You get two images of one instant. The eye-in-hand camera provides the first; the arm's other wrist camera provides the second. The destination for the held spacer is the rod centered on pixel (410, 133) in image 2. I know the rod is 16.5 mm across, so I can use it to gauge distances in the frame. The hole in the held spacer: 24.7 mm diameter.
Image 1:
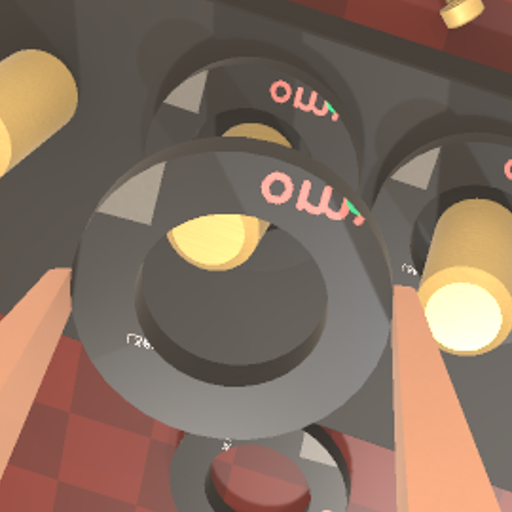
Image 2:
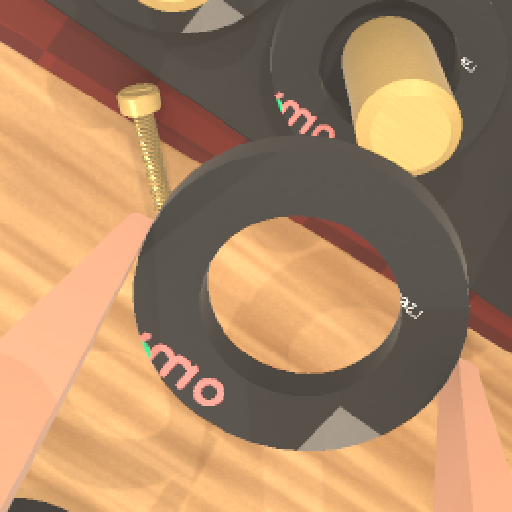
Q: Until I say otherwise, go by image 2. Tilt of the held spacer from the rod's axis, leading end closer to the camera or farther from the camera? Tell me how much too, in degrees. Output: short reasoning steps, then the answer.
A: Leading end at (305, 288)
10 mm back along its center line: (297, 325)
If it were straight, that would be at (309, 330)
The difference has a component of 6.9 px closer to the camera
At about 7.16 px/mm, that's 6.9 / 7.16 = 1.0 mm
Its back end leans asin(1.0 / 10) = 6° that way, so its leading end points farther from the camera
So: 6 degrees farther
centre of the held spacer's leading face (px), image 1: (235, 283)
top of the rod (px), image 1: (208, 230)
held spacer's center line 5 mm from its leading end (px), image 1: (231, 300)
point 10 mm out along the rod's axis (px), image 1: (190, 255)
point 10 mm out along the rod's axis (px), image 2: (419, 161)
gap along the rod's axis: 39.3 mm
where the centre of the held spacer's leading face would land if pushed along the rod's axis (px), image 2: (292, 158)
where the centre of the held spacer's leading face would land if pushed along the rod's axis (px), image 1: (298, 178)
